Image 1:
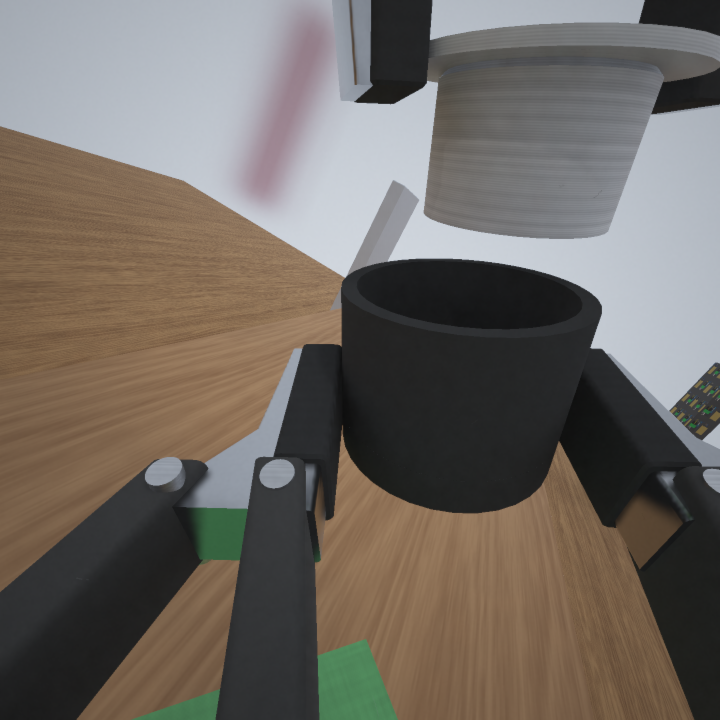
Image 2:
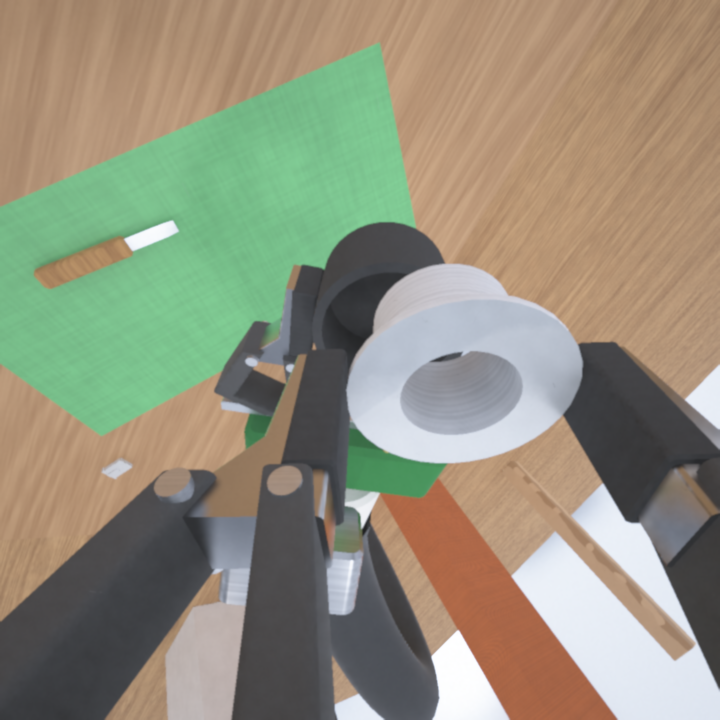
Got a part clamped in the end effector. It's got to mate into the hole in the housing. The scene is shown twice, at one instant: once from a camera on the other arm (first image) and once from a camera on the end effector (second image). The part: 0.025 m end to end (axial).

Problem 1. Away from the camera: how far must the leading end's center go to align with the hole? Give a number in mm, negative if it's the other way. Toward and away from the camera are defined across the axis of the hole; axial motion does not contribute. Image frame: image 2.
6.9

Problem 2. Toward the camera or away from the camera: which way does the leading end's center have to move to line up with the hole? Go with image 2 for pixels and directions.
away

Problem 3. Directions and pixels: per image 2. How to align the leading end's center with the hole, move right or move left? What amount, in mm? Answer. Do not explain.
left, 14.5 mm

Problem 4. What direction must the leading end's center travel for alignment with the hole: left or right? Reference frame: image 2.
left

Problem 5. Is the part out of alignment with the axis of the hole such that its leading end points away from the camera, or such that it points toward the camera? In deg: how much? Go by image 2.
toward, 3°

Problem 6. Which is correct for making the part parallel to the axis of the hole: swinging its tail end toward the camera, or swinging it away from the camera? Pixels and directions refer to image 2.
toward
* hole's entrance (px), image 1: [462, 286]
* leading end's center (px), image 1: [510, 217]
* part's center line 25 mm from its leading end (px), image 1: [546, 59]
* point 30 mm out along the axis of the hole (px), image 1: [491, 89]
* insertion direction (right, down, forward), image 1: [-0.02, 0.88, 0.47]
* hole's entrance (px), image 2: [388, 334]
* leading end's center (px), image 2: [441, 325]
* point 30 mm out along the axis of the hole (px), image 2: [394, 406]
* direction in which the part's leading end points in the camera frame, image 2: [0.00, -0.65, 0.76]
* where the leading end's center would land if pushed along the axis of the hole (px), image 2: [435, 305]
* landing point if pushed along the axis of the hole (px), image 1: [500, 270]

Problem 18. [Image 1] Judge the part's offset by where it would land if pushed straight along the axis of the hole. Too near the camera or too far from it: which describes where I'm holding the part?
Too far from it.

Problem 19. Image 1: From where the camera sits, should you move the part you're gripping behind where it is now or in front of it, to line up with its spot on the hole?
In front

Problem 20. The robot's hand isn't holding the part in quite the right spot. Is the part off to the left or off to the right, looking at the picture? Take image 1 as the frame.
It's off to the right.
